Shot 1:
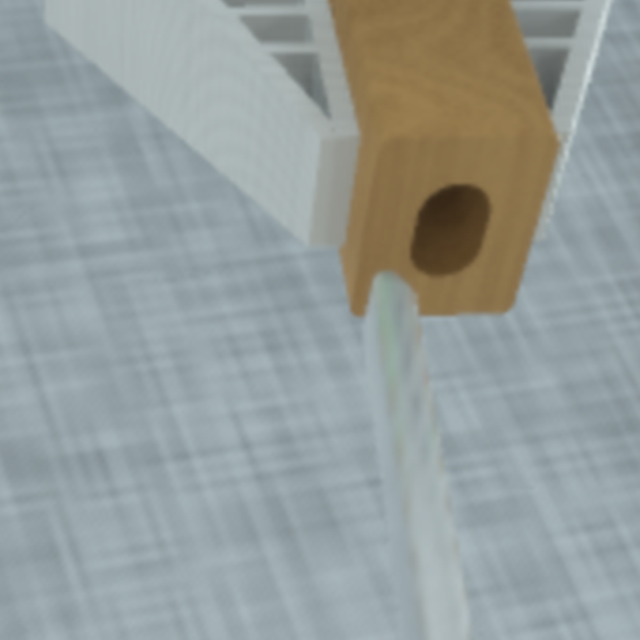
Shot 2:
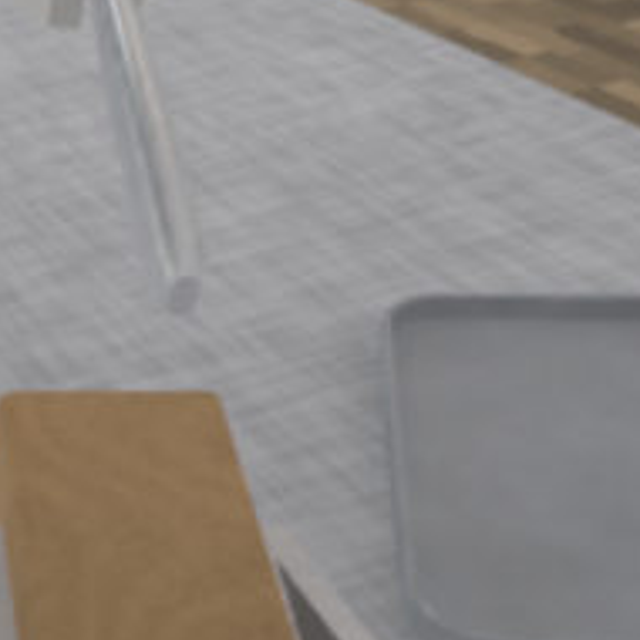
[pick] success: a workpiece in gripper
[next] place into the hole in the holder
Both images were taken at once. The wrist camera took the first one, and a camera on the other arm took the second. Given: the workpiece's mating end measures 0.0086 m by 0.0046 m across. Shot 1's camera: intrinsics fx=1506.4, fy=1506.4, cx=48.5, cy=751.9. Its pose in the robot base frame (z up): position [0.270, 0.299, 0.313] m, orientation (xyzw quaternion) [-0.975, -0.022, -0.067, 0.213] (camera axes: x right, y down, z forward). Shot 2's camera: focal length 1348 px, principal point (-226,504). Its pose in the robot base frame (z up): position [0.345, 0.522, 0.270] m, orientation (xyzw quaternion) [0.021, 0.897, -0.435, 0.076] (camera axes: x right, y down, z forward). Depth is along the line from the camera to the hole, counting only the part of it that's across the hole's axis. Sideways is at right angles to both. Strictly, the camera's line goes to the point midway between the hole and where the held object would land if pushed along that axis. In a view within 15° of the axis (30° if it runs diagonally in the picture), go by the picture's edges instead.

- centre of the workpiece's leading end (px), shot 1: (384,291)
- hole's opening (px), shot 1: (449,231)
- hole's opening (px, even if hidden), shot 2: (87,483)
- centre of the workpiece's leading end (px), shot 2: (182,296)
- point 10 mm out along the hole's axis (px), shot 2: (71,406)
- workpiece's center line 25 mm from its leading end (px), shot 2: (146,148)
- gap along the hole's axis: 18.5 mm
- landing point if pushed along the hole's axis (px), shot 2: (224,433)
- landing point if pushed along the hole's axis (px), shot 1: (361,181)
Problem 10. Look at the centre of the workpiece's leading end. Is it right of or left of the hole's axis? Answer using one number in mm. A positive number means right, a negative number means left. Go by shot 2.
+12.6
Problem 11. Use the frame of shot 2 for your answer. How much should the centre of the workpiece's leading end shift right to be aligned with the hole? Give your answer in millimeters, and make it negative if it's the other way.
-12.6
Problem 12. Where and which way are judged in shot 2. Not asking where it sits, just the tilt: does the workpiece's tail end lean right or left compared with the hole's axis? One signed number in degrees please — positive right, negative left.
+2
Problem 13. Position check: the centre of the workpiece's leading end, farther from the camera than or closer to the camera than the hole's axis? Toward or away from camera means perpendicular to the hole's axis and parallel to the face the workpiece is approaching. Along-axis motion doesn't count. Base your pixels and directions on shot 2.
closer
